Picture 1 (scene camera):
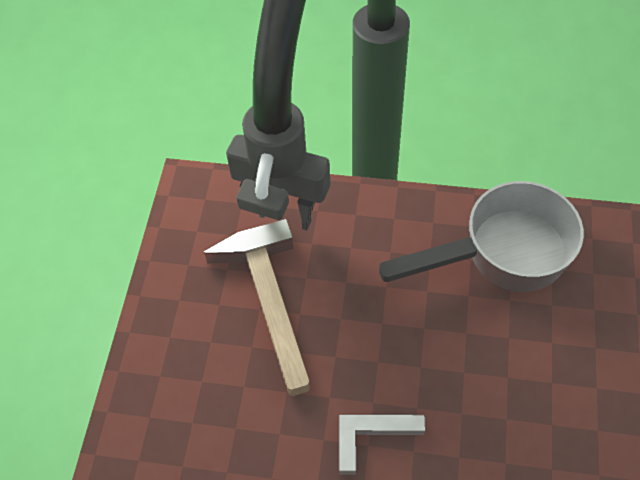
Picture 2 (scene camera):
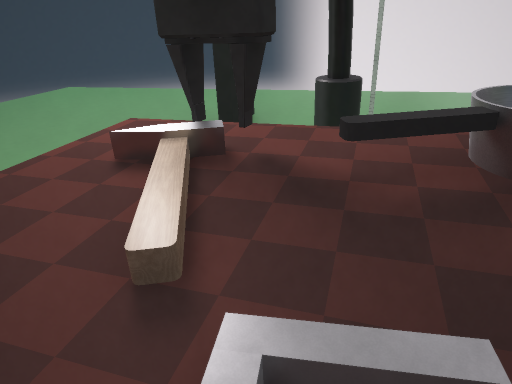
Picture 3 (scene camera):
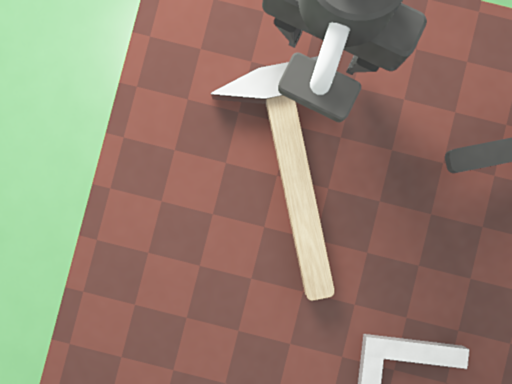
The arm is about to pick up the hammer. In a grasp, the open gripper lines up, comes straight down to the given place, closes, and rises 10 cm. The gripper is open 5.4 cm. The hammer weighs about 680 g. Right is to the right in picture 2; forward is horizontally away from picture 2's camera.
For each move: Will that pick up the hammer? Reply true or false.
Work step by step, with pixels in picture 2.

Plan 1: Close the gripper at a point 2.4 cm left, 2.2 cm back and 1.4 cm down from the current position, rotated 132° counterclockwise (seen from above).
Open fingertips: (197, 134) and (201, 149)
Their height above the table: 1.2 cm
Way in: clear.
The fingers overlap it by 1.8 cm from their tips.
Width at the pads: 3.0 cm
Once gripped, the pads press on it about 5° from head-on.
Weight: about 680 g
Center of mass: (178, 143), 2.3 cm horizontally from the middle of where it's gripped
The pads can hold that.
Answer: true
